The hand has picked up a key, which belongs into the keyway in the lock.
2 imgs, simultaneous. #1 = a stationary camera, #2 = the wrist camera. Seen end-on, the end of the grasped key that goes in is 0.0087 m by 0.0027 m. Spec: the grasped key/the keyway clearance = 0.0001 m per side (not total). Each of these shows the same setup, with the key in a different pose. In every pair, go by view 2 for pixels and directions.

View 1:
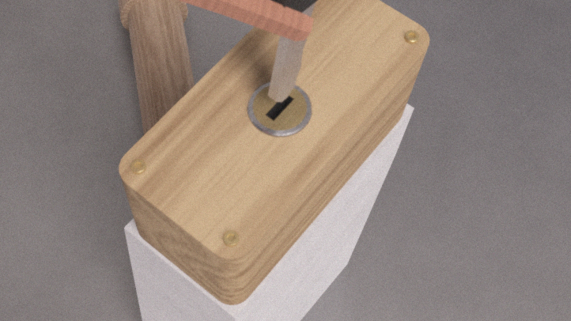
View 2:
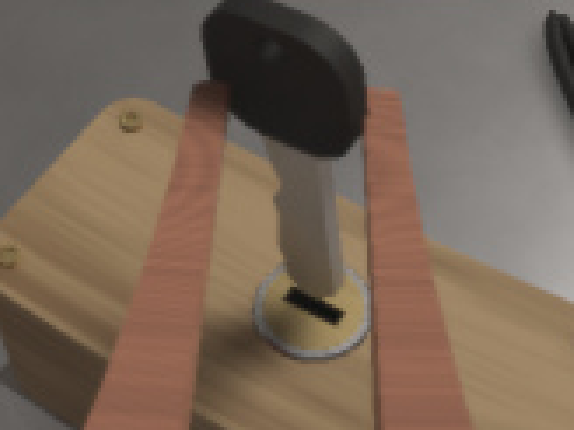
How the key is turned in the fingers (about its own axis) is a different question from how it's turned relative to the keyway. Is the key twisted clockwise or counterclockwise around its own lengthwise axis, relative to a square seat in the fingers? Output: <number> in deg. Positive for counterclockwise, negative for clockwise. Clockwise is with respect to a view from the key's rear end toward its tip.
-32
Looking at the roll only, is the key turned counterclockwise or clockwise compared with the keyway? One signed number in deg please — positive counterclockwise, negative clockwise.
-3
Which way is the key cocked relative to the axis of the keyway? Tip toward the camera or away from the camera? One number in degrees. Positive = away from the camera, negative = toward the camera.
-4
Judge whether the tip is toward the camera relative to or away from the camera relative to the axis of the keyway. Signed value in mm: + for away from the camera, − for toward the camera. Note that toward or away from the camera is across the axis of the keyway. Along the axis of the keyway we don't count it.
0.0
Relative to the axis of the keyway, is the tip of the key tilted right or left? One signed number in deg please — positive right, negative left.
7
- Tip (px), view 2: (315, 288)
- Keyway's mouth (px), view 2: (313, 306)

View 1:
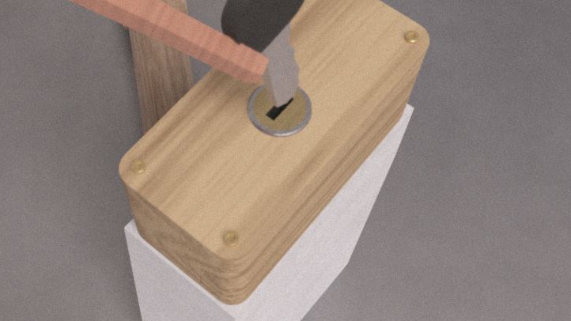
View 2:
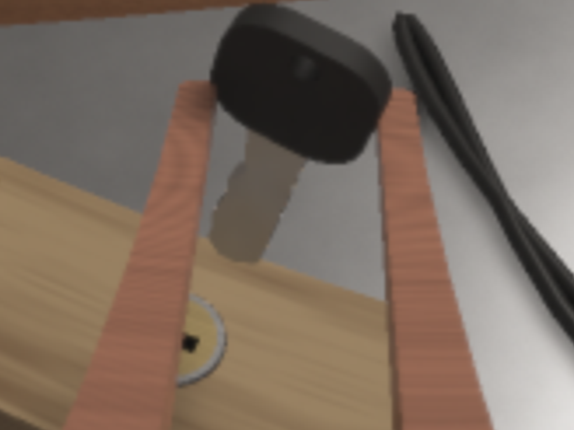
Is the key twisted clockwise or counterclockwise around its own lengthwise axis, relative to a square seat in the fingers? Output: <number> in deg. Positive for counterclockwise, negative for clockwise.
-23
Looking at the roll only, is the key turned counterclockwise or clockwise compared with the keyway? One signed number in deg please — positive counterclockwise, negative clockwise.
-2
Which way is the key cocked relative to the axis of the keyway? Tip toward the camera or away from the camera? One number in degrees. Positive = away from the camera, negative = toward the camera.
6
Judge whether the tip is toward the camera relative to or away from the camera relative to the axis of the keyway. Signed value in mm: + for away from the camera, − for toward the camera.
2.2
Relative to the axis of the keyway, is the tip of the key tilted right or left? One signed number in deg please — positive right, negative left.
-11
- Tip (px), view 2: (230, 251)
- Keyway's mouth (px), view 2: (170, 336)

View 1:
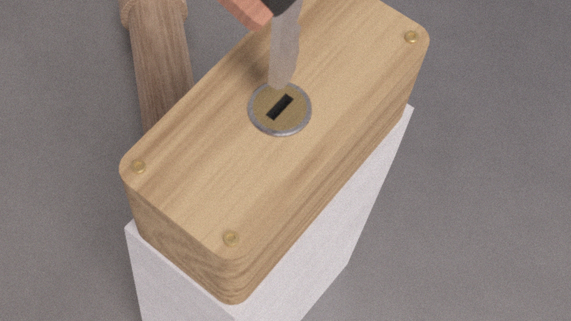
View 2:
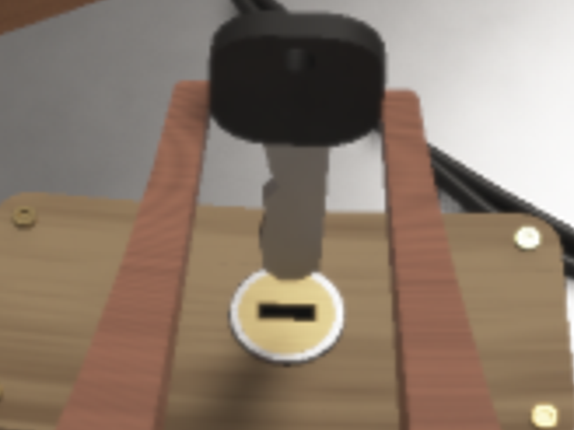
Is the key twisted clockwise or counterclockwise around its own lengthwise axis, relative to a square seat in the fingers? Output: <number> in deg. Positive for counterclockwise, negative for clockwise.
0
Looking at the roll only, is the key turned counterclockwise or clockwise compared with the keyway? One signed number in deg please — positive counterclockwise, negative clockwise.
0
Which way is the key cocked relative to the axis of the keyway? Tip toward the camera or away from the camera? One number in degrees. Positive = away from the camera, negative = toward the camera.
0
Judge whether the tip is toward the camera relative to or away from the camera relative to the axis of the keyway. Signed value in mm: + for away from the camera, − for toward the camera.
0.0
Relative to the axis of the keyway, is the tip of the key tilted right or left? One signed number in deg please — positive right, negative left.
0
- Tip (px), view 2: (288, 273)
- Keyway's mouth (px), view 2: (287, 312)

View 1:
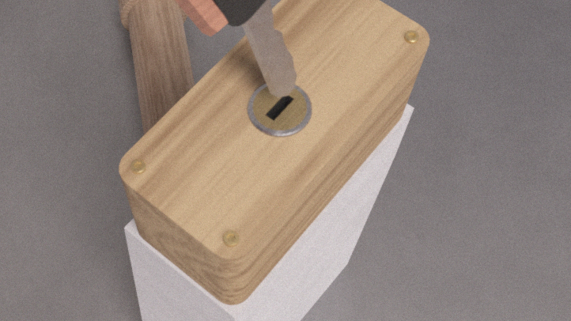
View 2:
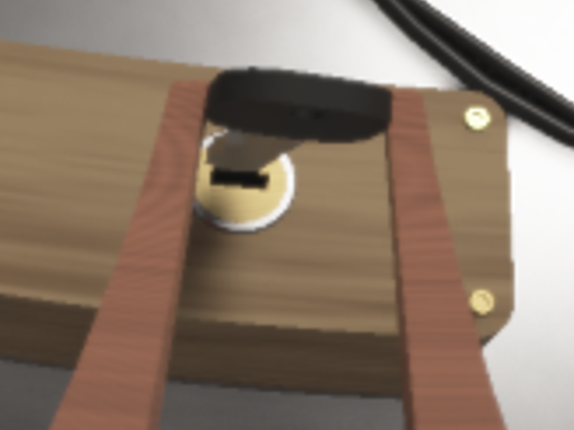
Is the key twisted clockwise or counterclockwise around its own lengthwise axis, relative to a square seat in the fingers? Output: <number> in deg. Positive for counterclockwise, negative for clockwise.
-3
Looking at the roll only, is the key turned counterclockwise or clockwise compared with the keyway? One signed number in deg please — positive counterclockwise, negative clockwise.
0
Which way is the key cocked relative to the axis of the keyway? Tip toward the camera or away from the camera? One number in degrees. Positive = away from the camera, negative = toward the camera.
14
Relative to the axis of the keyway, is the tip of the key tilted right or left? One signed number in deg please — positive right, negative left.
-9
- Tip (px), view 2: (227, 160)
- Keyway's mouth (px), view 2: (239, 179)

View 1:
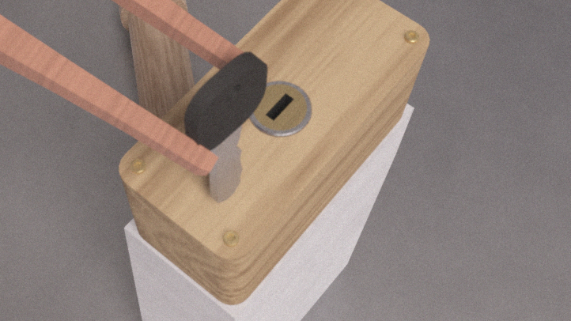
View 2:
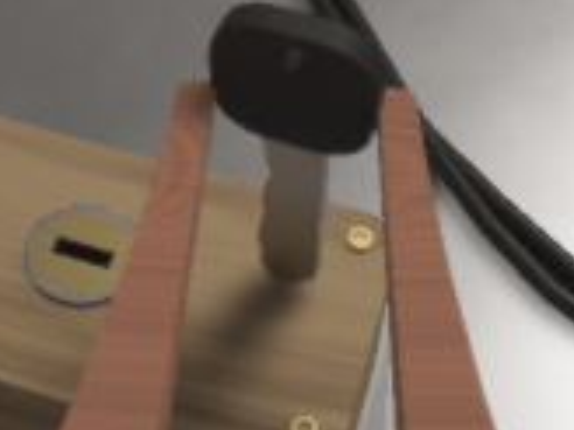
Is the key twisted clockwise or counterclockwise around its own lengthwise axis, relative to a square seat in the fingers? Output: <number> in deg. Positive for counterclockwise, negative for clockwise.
-18
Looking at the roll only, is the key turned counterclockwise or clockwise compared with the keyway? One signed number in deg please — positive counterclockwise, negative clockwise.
-4
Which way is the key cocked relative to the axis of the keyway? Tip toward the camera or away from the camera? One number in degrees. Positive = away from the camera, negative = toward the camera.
-1
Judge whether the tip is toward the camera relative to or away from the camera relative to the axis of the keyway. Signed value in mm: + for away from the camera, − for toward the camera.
-6.2
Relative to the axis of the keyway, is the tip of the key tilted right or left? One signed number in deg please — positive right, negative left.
0
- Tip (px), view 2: (288, 273)
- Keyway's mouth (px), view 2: (83, 252)

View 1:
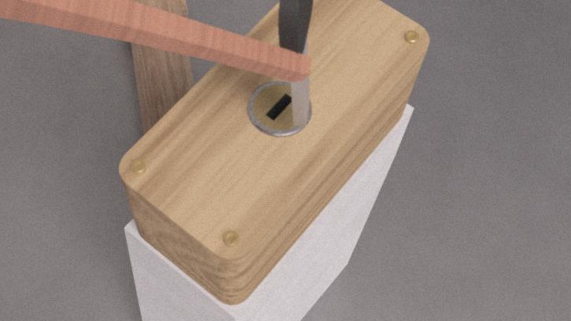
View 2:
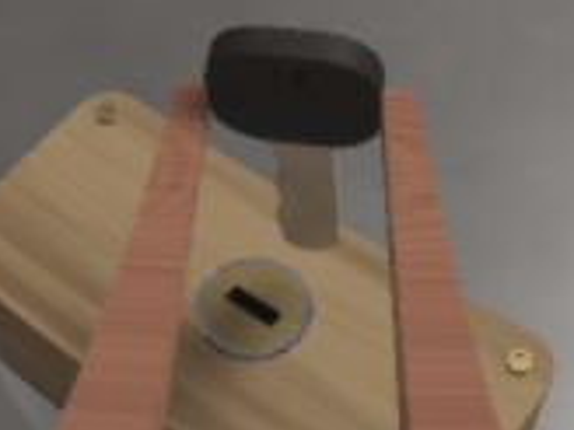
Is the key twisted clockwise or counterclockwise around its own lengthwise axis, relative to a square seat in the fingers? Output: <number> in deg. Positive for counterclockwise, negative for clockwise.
-7
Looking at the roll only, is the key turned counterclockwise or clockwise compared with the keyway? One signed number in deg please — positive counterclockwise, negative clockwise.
28
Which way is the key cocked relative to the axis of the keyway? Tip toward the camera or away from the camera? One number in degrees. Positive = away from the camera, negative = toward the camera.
5
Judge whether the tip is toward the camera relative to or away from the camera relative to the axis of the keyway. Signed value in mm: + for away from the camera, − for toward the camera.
4.5
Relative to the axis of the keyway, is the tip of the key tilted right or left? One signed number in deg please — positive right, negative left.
1
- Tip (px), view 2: (310, 242)
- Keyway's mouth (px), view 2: (253, 306)
